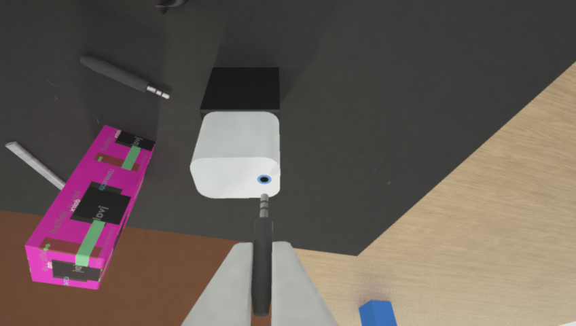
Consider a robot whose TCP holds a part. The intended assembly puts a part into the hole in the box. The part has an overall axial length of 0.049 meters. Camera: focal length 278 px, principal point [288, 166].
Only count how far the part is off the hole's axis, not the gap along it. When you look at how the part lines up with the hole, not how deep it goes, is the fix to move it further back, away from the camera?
No
